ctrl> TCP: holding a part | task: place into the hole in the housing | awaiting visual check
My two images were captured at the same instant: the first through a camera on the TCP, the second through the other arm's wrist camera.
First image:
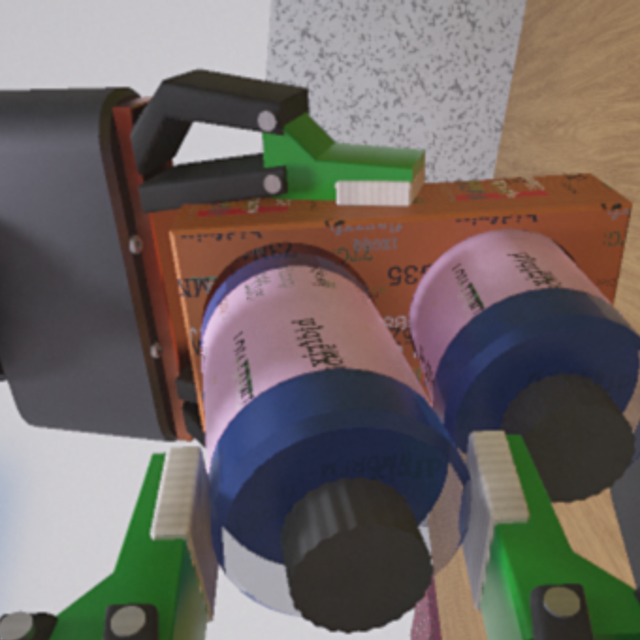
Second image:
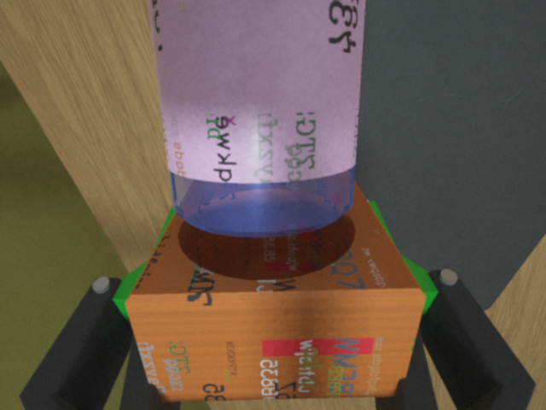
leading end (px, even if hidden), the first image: [289, 336]
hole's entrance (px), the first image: [290, 329]
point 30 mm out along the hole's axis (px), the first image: [288, 383]
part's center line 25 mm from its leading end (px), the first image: [302, 381]
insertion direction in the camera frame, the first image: [-0.02, -0.56, 0.83]
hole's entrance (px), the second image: [266, 223]
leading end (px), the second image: [263, 204]
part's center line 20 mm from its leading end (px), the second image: [261, 126]
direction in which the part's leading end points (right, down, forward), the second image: [0.02, 0.95, 0.32]
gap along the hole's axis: 6 mm
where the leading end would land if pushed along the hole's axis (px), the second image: [264, 223]
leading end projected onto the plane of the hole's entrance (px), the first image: [289, 327]
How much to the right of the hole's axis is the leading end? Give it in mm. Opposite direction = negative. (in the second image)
-1
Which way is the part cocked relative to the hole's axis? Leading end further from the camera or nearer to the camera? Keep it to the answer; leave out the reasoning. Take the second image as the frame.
nearer
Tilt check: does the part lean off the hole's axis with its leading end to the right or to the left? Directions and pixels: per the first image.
left
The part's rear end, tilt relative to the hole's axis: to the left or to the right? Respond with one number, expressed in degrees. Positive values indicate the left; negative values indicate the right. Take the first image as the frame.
-8.0
